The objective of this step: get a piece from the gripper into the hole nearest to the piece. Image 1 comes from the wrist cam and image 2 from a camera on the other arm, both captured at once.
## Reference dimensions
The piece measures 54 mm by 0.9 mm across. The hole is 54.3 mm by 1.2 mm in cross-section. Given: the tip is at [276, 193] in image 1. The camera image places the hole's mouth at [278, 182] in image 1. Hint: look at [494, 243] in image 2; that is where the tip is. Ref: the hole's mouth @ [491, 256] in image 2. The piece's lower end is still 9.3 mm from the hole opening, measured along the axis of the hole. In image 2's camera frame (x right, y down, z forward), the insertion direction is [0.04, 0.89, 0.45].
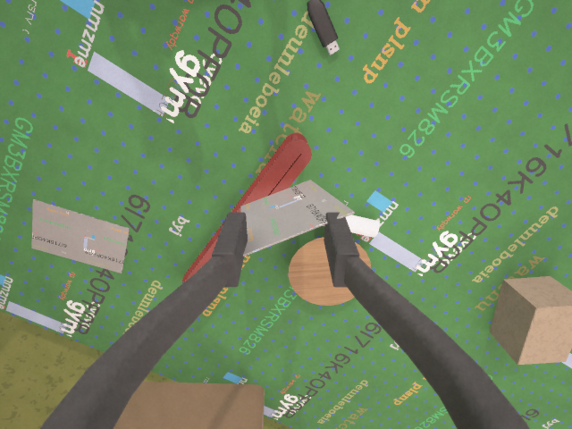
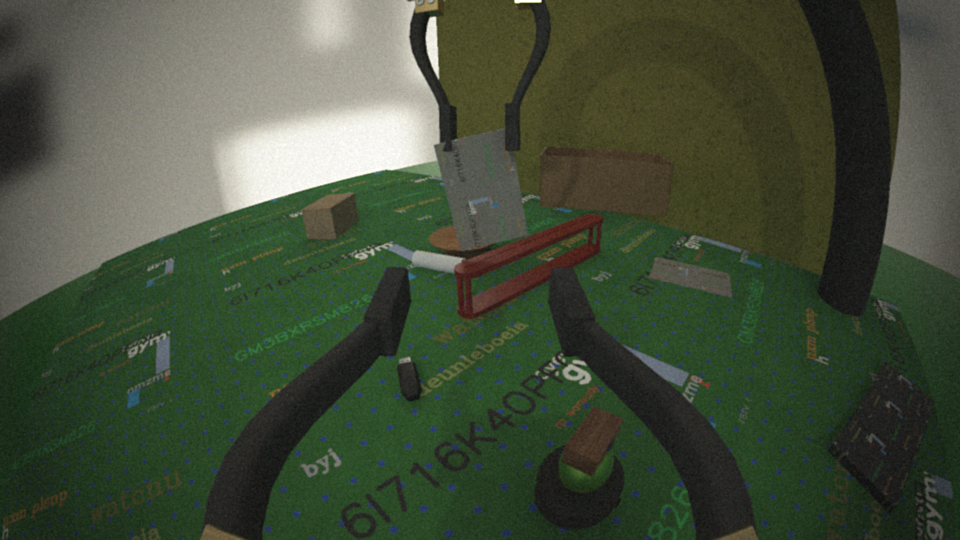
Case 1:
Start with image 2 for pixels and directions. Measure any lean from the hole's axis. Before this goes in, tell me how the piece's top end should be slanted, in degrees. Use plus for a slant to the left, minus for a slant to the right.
-9°
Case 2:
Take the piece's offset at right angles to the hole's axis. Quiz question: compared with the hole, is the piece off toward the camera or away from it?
Away from it
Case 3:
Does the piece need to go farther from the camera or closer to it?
Closer to the camera, by 4.9 mm.
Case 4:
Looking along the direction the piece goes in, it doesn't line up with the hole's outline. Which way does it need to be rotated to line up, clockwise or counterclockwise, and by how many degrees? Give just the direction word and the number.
counterclockwise 34
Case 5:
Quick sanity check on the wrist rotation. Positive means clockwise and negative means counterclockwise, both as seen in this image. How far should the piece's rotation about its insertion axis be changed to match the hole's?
-34°
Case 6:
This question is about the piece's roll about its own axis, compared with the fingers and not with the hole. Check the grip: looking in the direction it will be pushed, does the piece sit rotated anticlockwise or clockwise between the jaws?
It sits rotated anticlockwise between the jaws.
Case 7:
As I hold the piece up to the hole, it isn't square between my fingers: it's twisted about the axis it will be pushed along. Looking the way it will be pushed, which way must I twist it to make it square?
Clockwise
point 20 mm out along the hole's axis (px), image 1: [278, 191]
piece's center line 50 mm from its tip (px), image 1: [286, 212]
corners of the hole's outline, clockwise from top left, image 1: [299, 154], [300, 155], [259, 208], [257, 207]
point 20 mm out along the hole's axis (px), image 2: [490, 232]
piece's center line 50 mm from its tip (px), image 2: [481, 183]
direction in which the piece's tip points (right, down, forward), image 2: [0.20, 0.83, 0.51]
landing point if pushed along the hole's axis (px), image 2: [494, 253]
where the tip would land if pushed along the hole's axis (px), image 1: [276, 189]
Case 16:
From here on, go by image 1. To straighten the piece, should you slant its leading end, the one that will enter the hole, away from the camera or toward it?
toward
